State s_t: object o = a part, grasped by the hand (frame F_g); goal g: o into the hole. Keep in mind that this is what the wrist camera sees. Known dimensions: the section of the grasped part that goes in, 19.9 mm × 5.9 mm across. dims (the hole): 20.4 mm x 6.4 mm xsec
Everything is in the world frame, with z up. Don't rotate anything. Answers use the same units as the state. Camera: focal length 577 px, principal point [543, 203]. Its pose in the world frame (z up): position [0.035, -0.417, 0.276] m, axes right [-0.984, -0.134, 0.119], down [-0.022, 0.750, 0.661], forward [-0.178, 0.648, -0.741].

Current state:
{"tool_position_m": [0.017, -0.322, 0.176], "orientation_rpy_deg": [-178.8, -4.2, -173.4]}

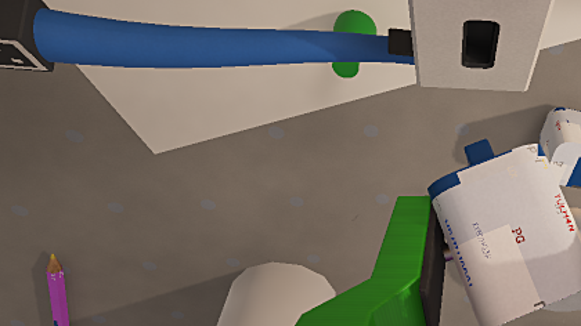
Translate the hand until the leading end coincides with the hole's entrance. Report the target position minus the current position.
[0.000, -0.020, -0.017]
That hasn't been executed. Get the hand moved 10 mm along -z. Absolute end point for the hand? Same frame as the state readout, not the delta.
[0.017, -0.322, 0.166]
